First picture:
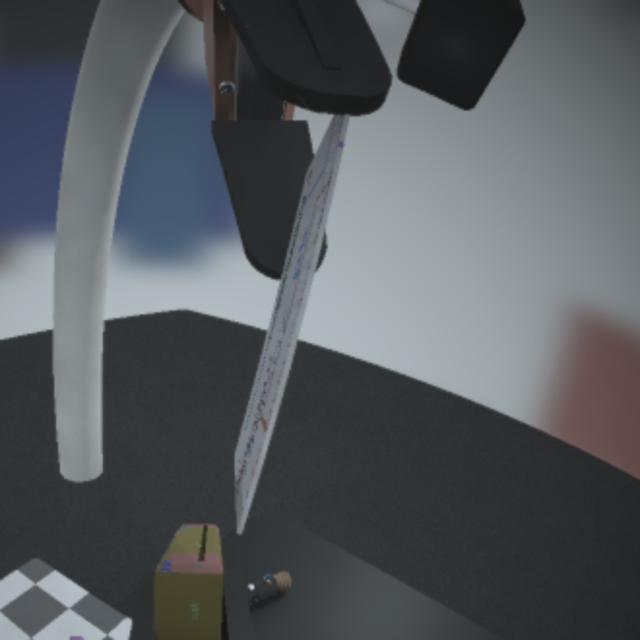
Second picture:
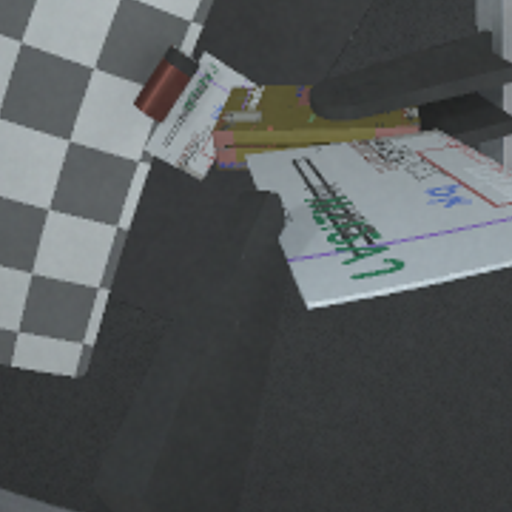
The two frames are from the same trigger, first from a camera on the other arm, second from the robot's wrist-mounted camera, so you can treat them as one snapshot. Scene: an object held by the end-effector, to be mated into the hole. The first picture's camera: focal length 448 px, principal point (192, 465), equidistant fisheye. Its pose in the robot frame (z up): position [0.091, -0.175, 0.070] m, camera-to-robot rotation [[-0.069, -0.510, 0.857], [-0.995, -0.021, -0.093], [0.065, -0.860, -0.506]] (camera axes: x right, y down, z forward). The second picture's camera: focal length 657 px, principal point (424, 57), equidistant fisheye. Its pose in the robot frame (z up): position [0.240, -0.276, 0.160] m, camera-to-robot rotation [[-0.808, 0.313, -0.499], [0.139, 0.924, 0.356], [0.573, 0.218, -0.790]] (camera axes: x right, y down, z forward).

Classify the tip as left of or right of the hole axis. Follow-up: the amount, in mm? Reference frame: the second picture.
8 mm right
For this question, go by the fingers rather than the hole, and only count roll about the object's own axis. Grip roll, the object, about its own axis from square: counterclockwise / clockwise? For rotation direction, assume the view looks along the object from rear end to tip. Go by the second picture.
counterclockwise
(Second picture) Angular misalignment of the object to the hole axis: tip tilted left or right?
left
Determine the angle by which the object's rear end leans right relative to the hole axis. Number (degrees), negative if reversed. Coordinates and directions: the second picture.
14.0
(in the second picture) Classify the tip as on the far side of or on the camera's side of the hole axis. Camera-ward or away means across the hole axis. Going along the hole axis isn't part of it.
camera's side
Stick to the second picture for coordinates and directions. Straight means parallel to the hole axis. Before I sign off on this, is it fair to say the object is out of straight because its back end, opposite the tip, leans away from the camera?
No
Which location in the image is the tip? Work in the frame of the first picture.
(237, 485)
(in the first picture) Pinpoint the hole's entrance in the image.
(203, 539)
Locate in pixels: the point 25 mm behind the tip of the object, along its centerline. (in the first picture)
(266, 381)
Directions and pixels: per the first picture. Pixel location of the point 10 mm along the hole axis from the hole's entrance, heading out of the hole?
(204, 500)
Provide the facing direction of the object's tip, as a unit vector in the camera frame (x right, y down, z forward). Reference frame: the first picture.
[-0.23, 0.93, 0.29]
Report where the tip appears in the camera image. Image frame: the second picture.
(344, 143)
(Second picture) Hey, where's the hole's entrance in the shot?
(313, 144)
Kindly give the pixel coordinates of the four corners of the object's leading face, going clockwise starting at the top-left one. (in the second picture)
(250, 154), (432, 130), (432, 133), (250, 157)
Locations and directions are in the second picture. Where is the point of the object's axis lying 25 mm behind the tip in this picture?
(369, 168)
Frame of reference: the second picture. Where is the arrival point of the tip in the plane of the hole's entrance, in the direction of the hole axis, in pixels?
(345, 120)
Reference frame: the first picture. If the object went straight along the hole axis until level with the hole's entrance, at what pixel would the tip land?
(235, 546)
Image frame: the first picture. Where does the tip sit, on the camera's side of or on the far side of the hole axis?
camera's side
